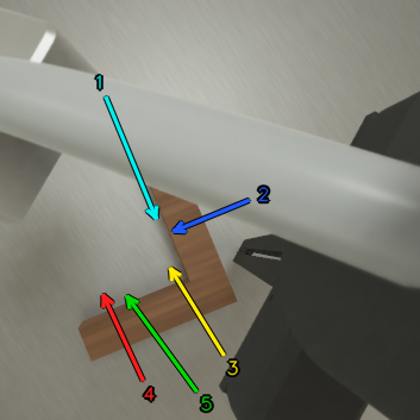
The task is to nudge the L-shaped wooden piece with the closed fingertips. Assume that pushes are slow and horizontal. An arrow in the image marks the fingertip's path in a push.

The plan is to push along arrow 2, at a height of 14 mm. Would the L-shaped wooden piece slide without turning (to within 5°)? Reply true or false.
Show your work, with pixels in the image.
The push goes from (248, 200) to (174, 230).
In the image, it goes mostly left.
The center of mass is at (167, 263).
The push's line passes above the center of mass.
Pushing left, above the center of mass, turns it counterclockwise.
Answer: false
